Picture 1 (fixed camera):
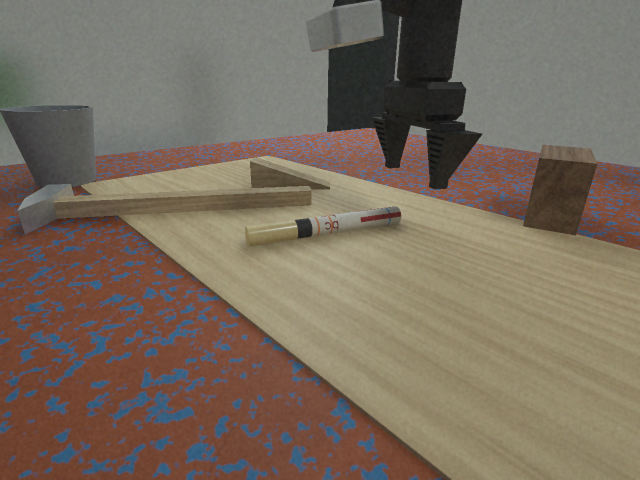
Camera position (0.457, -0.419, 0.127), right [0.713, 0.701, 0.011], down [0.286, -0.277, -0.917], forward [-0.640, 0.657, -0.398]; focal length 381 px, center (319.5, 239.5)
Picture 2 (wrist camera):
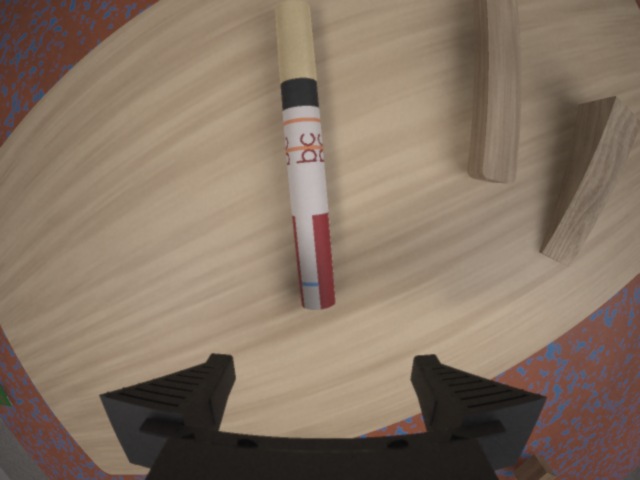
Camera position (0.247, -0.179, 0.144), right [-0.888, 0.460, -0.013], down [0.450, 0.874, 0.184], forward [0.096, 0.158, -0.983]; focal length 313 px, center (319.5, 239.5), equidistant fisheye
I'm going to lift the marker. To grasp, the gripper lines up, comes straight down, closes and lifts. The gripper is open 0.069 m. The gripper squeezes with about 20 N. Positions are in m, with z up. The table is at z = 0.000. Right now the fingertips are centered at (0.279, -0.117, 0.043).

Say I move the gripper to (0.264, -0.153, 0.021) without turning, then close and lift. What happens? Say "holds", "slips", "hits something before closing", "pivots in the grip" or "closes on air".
closes on air

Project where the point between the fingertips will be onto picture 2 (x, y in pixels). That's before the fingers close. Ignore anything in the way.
(314, 259)
